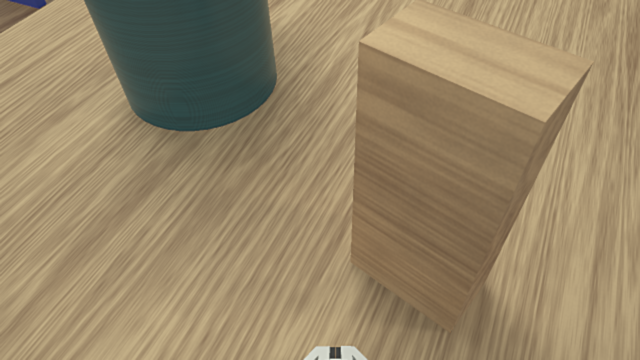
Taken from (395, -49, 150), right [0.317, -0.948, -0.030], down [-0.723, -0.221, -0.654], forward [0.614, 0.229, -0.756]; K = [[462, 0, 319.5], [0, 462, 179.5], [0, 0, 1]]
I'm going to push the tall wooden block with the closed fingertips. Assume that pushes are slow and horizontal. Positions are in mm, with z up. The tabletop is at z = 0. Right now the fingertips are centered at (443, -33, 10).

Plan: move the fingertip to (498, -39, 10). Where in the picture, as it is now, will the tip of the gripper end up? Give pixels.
(394, 218)

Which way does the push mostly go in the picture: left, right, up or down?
up

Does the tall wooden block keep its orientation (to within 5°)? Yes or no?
No

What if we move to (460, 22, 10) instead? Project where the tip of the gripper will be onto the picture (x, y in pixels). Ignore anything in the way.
(200, 261)
